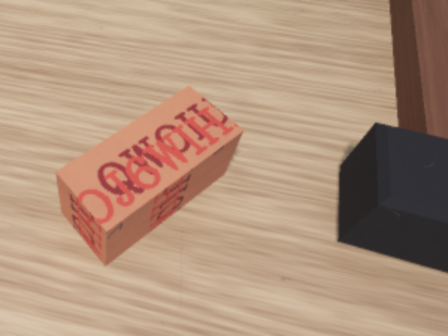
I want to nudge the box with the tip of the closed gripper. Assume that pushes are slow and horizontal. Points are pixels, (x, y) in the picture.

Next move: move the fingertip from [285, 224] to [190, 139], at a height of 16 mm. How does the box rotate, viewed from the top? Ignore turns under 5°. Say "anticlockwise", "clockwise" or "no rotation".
anticlockwise
